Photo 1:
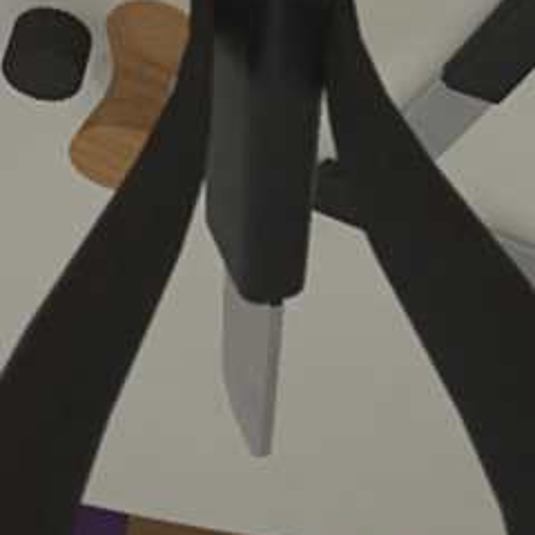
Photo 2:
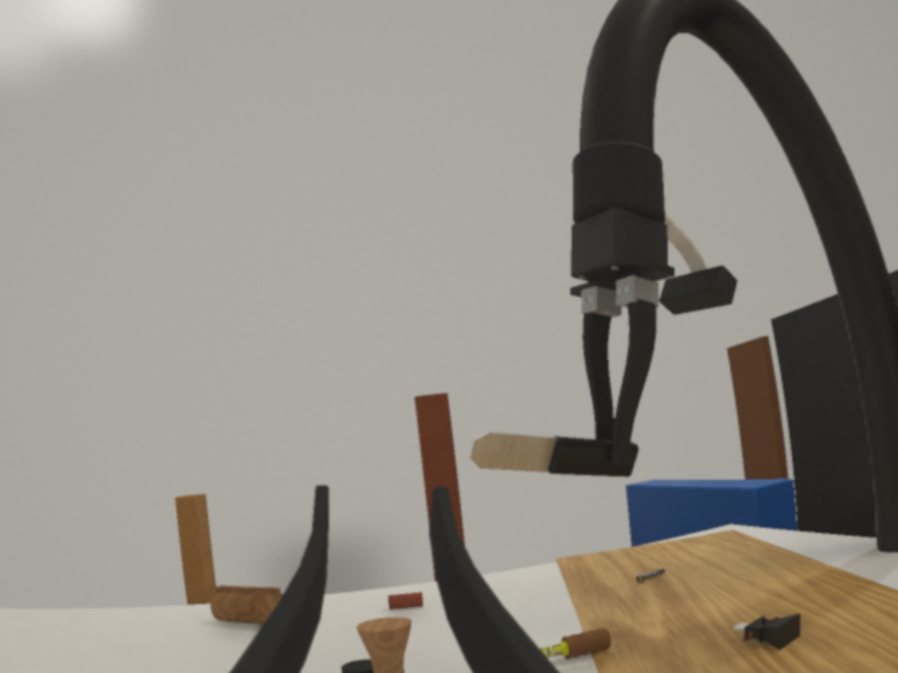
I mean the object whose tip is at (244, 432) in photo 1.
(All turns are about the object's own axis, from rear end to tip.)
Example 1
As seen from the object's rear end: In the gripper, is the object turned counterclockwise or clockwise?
Counterclockwise
